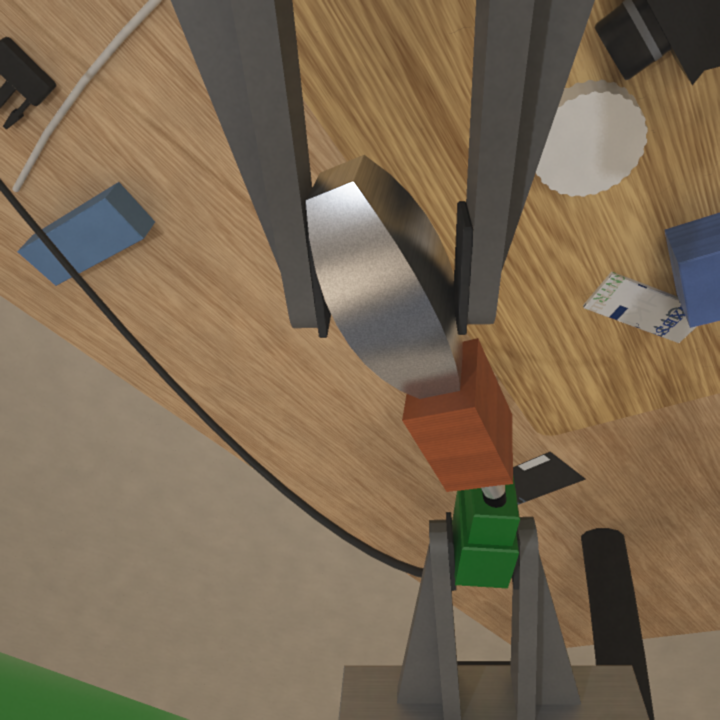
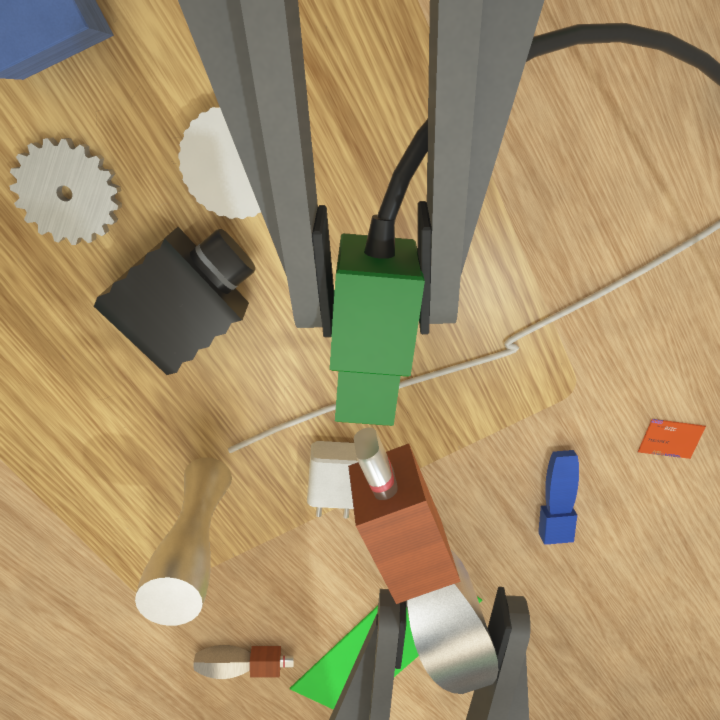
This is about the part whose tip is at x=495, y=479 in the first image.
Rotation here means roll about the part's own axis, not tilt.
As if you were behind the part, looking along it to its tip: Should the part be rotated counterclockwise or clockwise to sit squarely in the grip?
counterclockwise
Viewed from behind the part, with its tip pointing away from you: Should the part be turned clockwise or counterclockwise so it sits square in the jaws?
counterclockwise
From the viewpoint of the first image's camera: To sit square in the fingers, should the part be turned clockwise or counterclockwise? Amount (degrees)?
8 deg counterclockwise
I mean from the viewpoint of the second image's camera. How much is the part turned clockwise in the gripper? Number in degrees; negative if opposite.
-8
